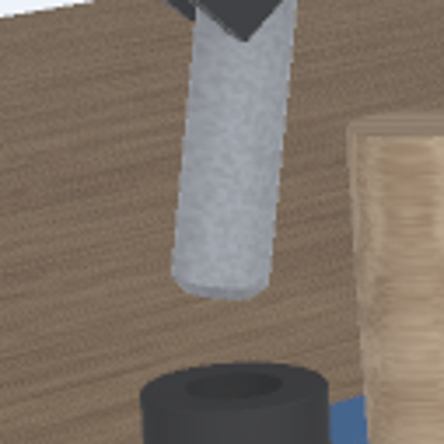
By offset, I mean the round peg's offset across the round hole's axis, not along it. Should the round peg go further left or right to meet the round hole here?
right
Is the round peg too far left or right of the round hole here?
left
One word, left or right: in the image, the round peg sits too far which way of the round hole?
left
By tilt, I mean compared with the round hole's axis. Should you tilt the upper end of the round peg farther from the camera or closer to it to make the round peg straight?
closer
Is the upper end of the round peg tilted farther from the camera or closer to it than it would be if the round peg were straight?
farther
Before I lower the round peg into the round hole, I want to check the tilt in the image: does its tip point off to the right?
No
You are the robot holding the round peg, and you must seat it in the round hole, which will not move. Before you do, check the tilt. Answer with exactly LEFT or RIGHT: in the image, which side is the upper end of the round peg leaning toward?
RIGHT
